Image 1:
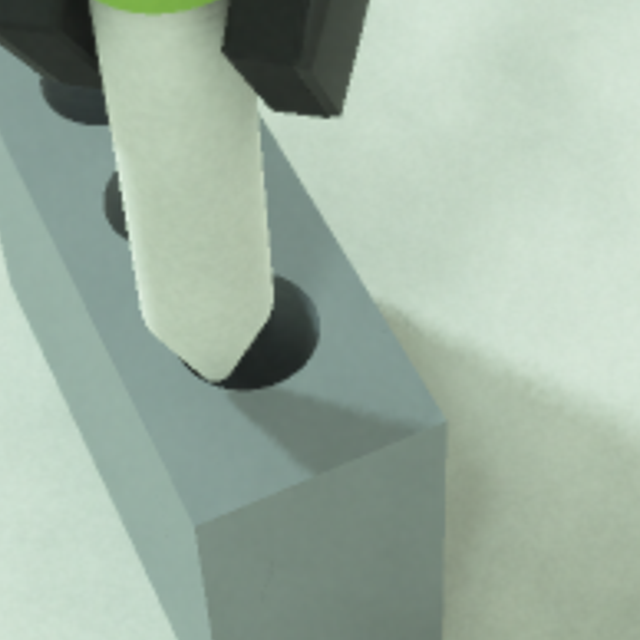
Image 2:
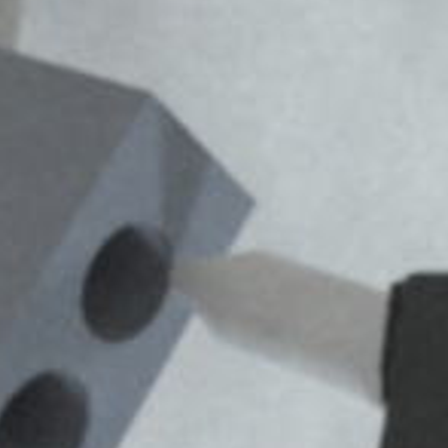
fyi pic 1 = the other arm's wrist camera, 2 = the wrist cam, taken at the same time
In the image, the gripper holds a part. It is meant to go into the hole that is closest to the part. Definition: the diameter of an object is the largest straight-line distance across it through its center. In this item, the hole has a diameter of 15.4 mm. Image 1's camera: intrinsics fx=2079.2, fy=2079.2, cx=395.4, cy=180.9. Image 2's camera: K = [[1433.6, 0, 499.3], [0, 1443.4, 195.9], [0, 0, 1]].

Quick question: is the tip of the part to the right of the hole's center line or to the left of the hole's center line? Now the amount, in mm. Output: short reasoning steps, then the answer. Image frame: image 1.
Leading end at [215, 368], hole at [246, 329]
Gap along the axis ≈ 1.8 mm
Pushed straight in, it lands at [217, 378]
Its miss has a component of 35.1 px to the left
Scale that way ≈ 9.7 px/mm
Offset = 35.1 / 9.7 = 3.6 mm
=> left, 3.6 mm
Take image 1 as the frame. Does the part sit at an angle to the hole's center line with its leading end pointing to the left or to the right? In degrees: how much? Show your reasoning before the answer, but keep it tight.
Leading end at [215, 368]
50 mm back along its center line: [172, 21]
If it were straight, that would be at [172, 21]
The difference has a component of 0.0 px to the right
At about 12.03 px/mm, that's 0.0 / 12.03 = 0.0 mm
Its back end leans asin(0.0 / 50) = 0° that way
=> 0 degrees
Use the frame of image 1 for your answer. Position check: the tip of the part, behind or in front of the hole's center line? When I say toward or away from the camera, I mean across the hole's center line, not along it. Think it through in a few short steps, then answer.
Image 1: leading end at [215, 368], hole at [246, 329]
Image 2: leading end at [178, 274], hole at [128, 282]
Let g be the gap along the axis, d the offset away from image 1's camera, and s the offset to the right in image 1
s ≈ -3.6 mm
In image 1 it looks -3.6 mm out along the axis: 0.59 g + 0.8 d + 0.01 s = -3.6
In image 2 it looks 5.2 mm out along the axis: 0.76 g - 0.33 d - 0.56 s = 5.2
Solving: g = 1.7 mm, d = -5.7 mm
=> in front
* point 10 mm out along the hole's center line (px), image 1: [240, 270]
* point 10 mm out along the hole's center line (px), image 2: [189, 306]
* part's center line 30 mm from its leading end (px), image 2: [370, 345]
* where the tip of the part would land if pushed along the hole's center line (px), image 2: [167, 270]
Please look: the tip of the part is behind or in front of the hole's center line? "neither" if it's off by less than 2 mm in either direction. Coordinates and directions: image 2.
behind
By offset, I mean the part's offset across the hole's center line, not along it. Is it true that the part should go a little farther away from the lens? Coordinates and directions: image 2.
No
